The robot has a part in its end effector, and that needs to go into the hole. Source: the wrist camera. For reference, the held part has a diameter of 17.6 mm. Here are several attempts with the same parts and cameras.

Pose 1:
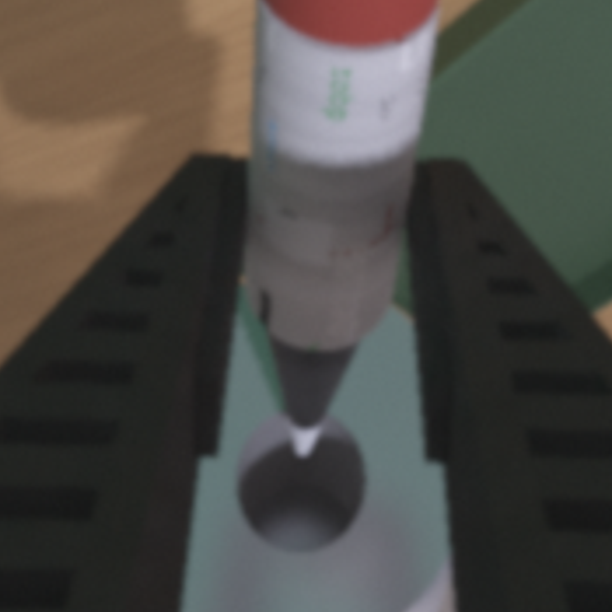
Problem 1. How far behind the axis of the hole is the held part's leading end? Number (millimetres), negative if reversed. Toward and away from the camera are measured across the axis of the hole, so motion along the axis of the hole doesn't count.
2.7

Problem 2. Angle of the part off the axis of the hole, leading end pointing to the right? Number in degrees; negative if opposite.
-3
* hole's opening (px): [301, 477]
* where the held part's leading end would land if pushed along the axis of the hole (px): [302, 455]
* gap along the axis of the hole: 2.7 mm

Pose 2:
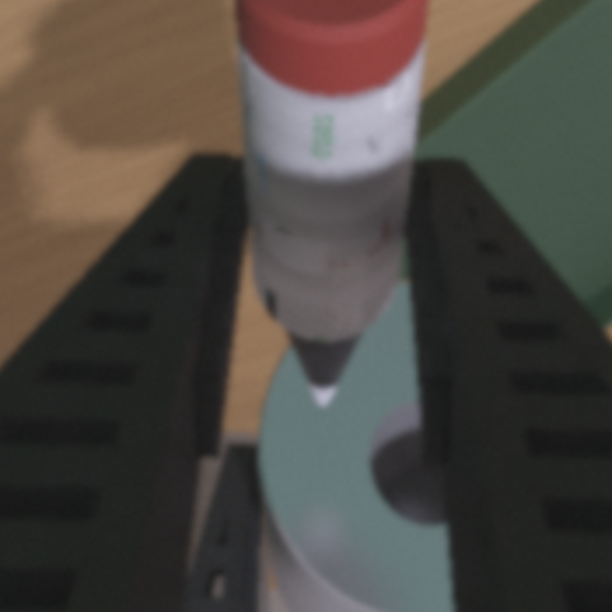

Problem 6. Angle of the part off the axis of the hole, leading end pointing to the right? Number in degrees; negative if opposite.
0
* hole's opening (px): [426, 460]
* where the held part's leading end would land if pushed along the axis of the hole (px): [321, 460]
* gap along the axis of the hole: 24.1 mm
